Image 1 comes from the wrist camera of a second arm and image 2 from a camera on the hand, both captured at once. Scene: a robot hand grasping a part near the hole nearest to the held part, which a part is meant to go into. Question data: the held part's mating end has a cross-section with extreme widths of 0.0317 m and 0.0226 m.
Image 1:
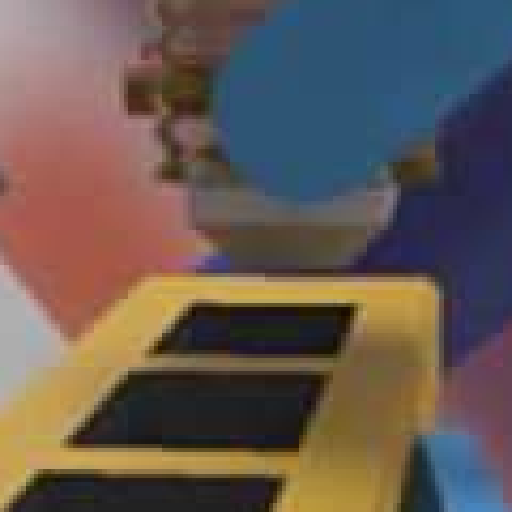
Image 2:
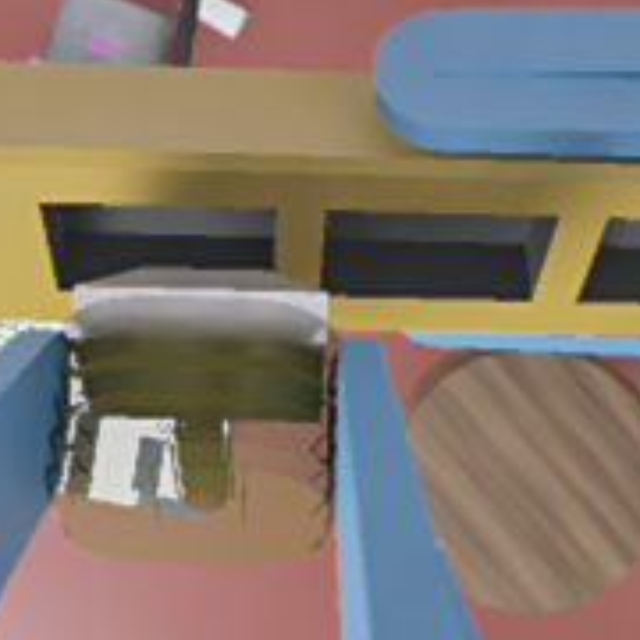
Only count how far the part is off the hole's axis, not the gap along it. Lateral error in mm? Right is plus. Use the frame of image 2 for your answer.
6.6 mm
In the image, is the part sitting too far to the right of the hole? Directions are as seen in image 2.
Yes
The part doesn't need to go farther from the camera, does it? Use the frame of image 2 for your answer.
Yes, it does.
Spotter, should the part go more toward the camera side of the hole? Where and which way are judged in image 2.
No
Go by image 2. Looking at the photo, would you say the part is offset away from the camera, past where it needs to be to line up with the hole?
No
